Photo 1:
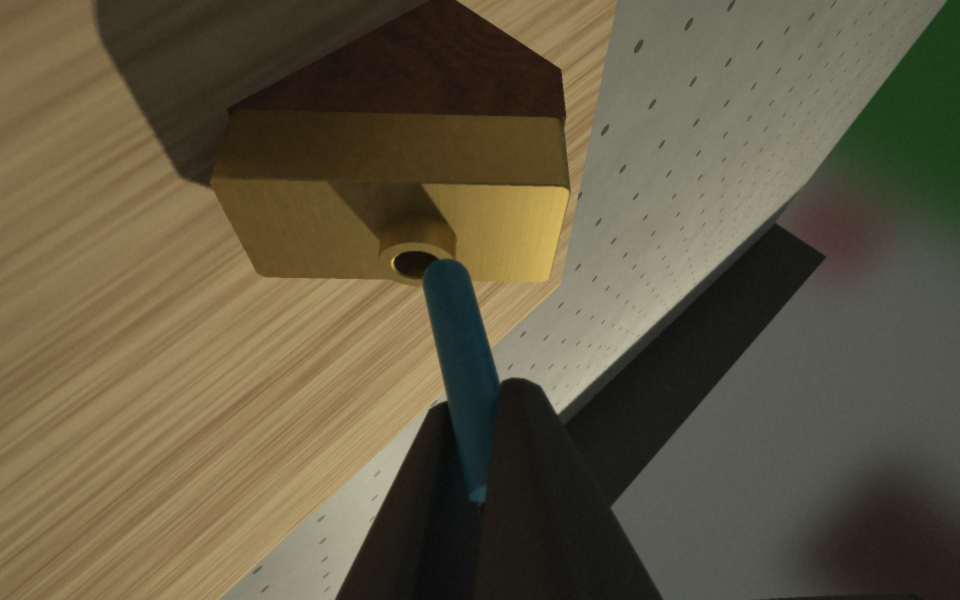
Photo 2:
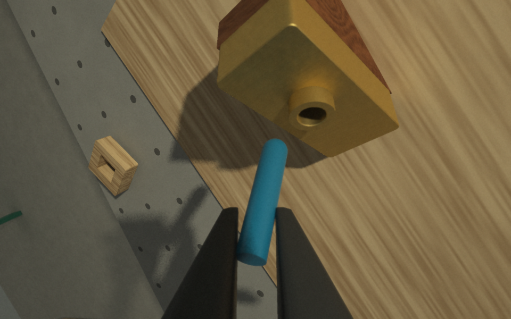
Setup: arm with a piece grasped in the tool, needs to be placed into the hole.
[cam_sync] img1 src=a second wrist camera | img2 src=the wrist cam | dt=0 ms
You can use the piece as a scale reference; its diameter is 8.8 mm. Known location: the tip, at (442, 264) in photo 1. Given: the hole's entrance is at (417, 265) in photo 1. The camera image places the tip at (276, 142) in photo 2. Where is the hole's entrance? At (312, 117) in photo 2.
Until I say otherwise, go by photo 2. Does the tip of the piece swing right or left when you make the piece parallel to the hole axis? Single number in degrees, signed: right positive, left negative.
-11

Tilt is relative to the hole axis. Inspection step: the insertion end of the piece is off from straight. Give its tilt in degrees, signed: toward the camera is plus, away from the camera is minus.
-8°

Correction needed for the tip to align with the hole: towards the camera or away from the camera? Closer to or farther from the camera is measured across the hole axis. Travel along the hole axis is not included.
towards

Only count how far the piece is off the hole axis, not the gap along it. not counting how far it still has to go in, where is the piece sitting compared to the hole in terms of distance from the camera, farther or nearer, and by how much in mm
farther, 2.4 mm

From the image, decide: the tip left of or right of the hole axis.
left

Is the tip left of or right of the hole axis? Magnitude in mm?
12.8 mm left

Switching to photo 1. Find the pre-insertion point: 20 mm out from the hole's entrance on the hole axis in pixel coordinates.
(411, 353)

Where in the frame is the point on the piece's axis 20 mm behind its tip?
(465, 357)

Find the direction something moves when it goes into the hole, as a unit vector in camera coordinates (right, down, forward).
[0.00, -0.86, 0.51]

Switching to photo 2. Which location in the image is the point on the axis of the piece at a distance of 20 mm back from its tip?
(266, 190)

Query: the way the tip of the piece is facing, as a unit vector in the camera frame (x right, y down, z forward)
[0.21, -0.78, 0.59]

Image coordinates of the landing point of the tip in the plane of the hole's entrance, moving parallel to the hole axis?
(276, 124)

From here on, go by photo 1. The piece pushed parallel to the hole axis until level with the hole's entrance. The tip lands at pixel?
(443, 231)

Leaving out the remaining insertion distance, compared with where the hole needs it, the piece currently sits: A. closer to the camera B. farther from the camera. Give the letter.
A

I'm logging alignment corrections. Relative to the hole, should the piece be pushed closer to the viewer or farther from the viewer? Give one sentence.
It should be pushed farther from the viewer.

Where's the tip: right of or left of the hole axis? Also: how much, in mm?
4.8 mm right
